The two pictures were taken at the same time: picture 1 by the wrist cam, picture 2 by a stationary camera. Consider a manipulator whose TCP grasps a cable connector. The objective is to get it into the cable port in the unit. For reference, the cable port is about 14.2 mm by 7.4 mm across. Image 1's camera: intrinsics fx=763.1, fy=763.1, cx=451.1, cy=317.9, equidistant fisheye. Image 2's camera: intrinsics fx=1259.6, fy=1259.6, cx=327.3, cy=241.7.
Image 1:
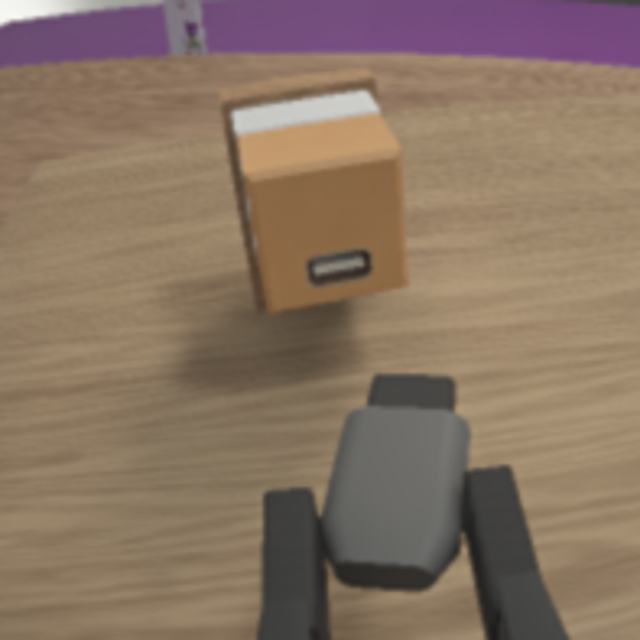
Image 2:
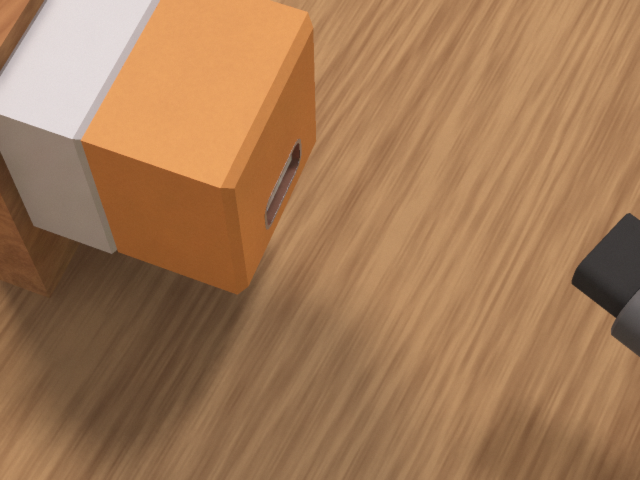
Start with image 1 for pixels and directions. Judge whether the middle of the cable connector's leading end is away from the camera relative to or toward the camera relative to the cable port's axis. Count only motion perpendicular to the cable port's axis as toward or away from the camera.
toward

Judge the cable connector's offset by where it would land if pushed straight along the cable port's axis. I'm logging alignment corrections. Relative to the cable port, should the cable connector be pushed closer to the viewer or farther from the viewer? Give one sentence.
It should be pushed farther from the viewer.

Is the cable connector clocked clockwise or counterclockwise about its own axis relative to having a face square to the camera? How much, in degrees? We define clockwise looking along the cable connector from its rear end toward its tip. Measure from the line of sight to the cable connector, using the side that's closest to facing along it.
counterclockwise, 10°

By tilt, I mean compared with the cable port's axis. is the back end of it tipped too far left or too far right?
left

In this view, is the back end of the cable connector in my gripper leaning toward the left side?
Yes

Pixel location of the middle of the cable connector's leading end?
(414, 389)

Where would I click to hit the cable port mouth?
(339, 267)

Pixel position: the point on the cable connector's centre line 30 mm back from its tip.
(390, 533)

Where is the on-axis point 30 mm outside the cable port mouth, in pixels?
(368, 347)

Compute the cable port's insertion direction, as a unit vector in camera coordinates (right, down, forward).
[-0.30, -0.56, 0.77]

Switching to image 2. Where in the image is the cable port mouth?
(283, 184)

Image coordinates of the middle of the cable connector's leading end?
(599, 247)

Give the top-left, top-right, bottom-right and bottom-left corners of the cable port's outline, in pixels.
(298, 138), (300, 161), (267, 229), (265, 208)

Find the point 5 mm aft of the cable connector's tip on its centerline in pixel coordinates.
(625, 267)

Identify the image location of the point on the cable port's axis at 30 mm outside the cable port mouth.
(455, 242)

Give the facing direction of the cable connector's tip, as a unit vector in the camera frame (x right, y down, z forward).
[-0.73, -0.60, 0.32]

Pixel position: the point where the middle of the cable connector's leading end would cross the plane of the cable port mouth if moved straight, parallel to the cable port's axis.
(290, 144)

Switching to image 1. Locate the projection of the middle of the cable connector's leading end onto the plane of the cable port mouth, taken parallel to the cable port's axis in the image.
(352, 238)

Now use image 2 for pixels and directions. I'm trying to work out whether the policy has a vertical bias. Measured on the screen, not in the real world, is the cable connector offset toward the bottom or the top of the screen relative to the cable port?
Top

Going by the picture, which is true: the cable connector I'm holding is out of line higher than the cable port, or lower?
higher
